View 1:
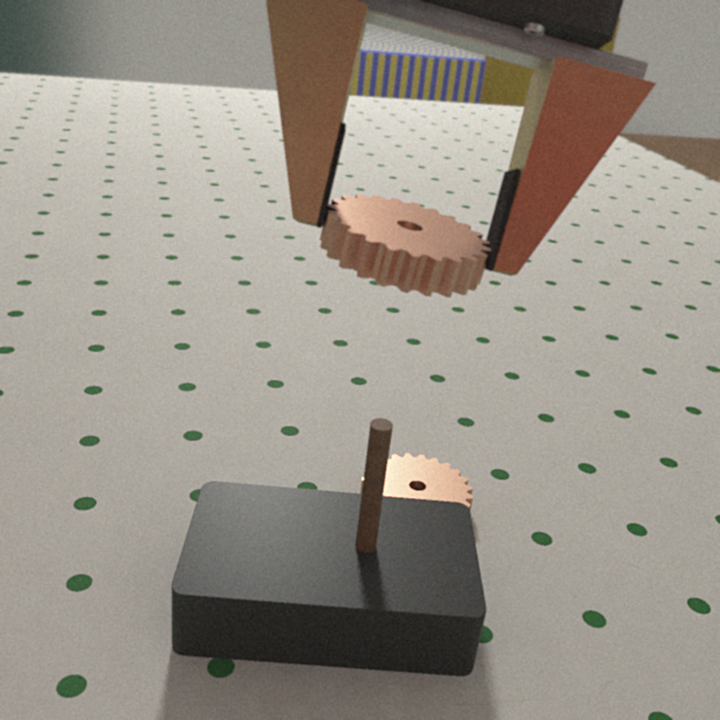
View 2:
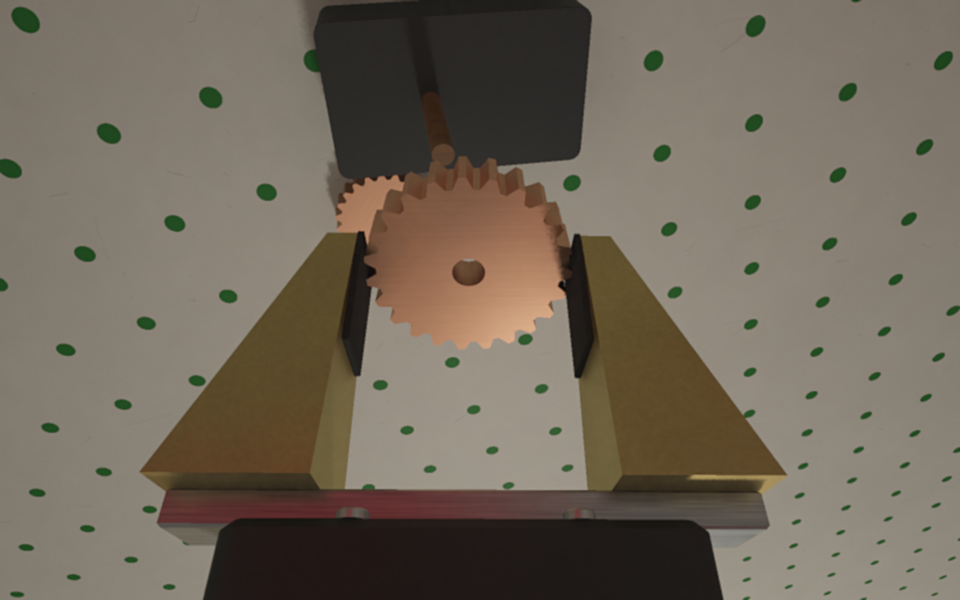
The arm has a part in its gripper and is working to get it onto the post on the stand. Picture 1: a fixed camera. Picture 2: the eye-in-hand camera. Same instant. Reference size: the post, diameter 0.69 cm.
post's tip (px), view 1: (381, 424)
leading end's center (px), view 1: (400, 259)
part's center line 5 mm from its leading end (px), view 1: (405, 242)
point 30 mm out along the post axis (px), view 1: (393, 333)
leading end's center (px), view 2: (468, 248)
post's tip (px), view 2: (443, 155)
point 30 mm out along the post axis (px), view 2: (454, 203)
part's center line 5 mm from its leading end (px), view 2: (468, 260)
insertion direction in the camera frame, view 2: [-0.14, -0.61, 0.78]
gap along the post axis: 52.4 mm
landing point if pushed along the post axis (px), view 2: (445, 152)
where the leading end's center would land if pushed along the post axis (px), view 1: (378, 425)

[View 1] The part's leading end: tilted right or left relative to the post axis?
left

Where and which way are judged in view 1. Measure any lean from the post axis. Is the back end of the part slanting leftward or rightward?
It slants rightward.

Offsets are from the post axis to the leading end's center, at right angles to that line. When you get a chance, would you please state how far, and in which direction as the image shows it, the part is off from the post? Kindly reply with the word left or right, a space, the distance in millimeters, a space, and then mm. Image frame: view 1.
left 0.8 mm

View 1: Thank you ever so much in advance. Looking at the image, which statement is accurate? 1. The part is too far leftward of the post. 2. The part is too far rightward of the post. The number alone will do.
1

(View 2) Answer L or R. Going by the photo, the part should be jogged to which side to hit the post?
L

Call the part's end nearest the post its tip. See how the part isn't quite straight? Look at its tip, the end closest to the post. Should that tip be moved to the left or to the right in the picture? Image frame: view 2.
Left

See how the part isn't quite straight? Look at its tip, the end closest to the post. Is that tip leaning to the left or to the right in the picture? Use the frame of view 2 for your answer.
Right

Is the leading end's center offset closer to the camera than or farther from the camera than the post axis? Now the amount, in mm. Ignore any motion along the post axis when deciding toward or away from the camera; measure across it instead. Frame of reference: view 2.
0.5 mm closer

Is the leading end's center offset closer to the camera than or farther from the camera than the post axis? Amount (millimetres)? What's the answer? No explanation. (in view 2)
0.5 mm closer
